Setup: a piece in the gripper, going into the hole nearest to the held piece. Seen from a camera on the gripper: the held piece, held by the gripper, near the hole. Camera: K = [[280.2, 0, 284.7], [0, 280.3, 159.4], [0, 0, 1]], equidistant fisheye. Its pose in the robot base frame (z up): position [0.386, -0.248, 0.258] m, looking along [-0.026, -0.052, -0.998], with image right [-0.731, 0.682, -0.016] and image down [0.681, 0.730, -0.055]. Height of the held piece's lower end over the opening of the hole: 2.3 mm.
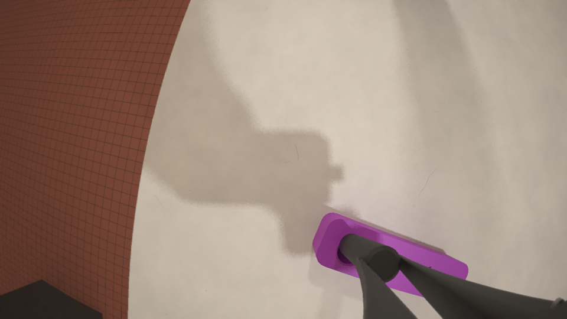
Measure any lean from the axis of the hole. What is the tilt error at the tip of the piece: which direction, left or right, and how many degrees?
Right, 2°
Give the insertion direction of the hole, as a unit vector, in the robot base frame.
[0.00, 0.00, -1.00]
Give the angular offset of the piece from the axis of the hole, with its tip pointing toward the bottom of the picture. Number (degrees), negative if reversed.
8
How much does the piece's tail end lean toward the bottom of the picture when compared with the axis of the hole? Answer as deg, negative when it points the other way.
-8
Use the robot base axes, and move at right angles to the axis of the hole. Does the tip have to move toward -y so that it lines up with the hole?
no
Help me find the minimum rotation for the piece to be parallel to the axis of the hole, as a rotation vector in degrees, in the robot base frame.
[-7, 4, 0]
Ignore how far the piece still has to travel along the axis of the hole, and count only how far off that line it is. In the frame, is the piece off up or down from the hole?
up
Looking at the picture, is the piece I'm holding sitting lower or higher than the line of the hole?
higher
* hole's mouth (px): x=349, y=252
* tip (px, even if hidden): x=350, y=245
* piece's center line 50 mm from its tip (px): x=364, y=253
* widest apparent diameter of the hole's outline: 25 px
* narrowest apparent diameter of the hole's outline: 23 px
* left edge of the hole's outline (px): x=337, y=253
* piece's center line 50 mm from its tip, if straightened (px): x=367, y=263
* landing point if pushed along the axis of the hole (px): x=350, y=244
